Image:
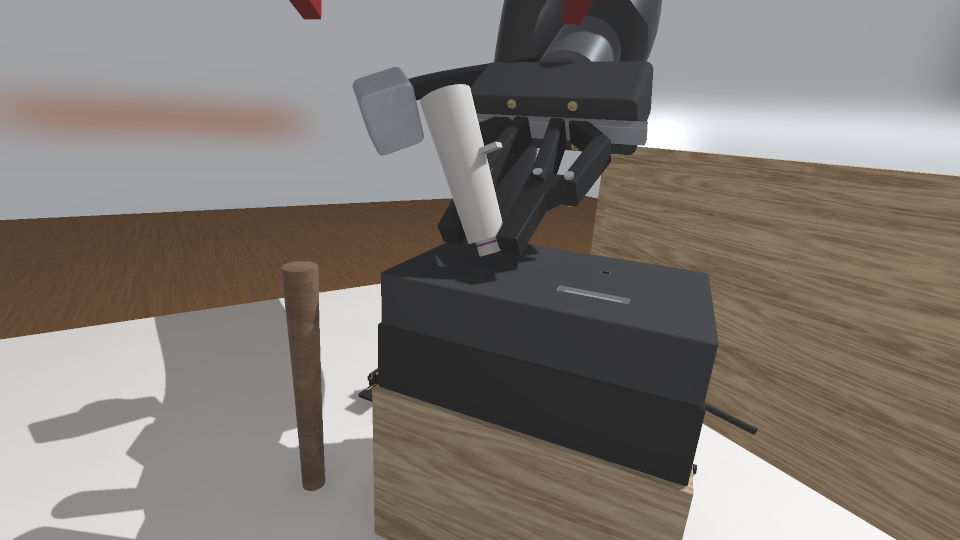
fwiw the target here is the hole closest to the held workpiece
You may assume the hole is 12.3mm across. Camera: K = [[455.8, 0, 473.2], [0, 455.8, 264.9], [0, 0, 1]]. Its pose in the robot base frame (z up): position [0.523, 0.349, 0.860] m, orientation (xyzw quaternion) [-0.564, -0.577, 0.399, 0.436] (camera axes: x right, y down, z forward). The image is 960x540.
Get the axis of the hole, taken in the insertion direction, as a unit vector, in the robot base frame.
[0.00, 0.00, -1.00]

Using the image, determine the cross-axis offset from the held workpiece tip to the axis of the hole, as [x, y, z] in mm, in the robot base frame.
[-1.7, -4.4, 0.0]

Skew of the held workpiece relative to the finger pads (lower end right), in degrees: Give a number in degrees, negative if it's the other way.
24

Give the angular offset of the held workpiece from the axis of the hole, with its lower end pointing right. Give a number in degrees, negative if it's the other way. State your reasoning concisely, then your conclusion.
Lower end at (491, 253)
50 mm back along its center line: (459, 145)
If it were straight, that would be at (498, 138)
The difference has a component of 39.5 px left
At about 2.32 px/mm, that's 39.5 / 2.32 = 17.0 mm
Its tail end leans asin(17.0 / 50) = 20° that way, so its lower end points right
Final answer: 20

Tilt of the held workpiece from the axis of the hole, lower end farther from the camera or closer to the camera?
Closer

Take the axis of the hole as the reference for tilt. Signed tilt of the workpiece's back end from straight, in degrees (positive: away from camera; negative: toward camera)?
+14°

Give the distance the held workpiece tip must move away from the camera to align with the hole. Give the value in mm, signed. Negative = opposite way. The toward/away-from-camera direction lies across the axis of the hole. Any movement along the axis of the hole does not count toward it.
1.5

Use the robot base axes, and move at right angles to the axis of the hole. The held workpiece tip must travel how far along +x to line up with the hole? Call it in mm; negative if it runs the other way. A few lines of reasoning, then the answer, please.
Move right ≈ -4.5 mm, along [0.06, 1.00, 0.00]
Move farther from the camera ≈ 1.5 mm, along [-1.00, 0.06, 0.00]
x: -4.5 × 0.06 + 1.5 × -1.0 = -1.8 mm
Final answer: -1.8

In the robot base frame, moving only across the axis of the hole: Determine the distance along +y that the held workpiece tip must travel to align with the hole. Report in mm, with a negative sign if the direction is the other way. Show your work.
Move right ≈ -4.5 mm, along [0.06, 1.00, 0.00]
Move farther from the camera ≈ 1.5 mm, along [-1.00, 0.06, 0.00]
y: -4.5 × 1.0 + 1.5 × 0.06 = -4.4 mm
Final answer: -4.4
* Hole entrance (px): (480, 272)
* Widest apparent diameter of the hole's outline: 27 px
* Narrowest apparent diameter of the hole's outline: 8 px
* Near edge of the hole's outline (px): (479, 276)
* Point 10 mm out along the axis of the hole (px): (481, 251)
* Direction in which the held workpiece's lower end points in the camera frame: [0.28, 0.96, 0.06]
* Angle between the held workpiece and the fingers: 55°
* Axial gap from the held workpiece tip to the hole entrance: 10.1 mm
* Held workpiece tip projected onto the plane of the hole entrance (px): (489, 274)
